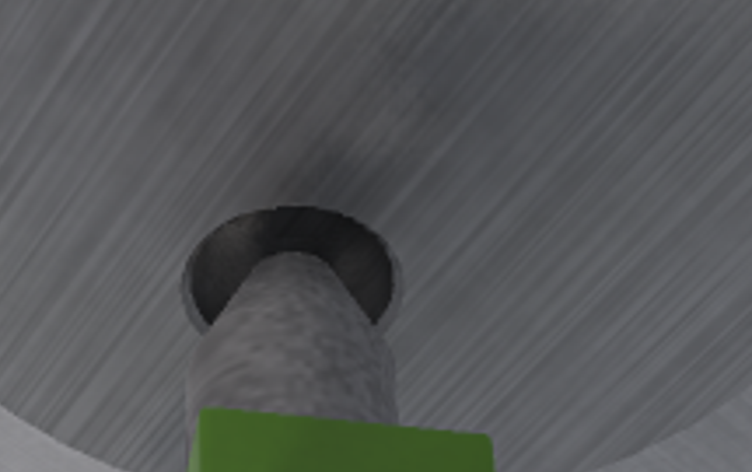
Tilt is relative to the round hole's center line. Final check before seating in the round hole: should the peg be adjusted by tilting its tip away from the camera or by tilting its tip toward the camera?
It should be adjusted by tilting its tip 5° away from the camera.
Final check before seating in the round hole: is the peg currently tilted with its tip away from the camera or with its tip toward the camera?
It is tilted with its tip 5° toward the camera.
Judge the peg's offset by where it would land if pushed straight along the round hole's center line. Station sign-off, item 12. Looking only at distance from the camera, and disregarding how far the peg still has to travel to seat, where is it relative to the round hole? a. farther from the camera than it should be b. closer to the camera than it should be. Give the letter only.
b
